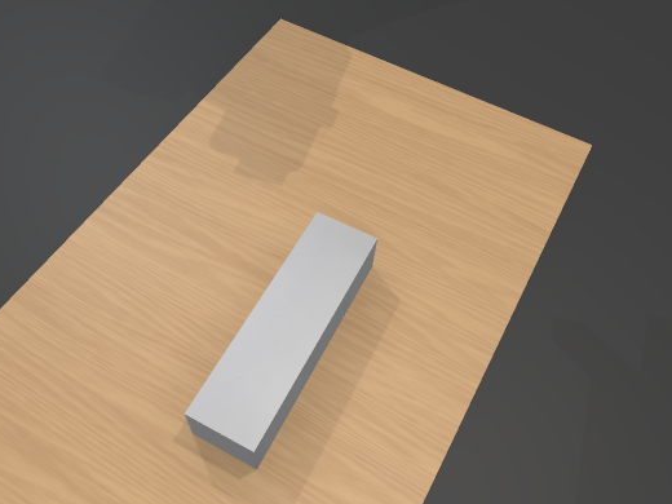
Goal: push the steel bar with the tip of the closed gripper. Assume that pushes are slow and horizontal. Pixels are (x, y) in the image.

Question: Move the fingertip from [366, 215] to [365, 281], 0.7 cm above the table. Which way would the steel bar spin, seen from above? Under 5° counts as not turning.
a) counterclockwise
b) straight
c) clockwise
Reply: c

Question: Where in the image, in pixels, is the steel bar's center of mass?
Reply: [289, 331]

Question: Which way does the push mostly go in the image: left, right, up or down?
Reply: down
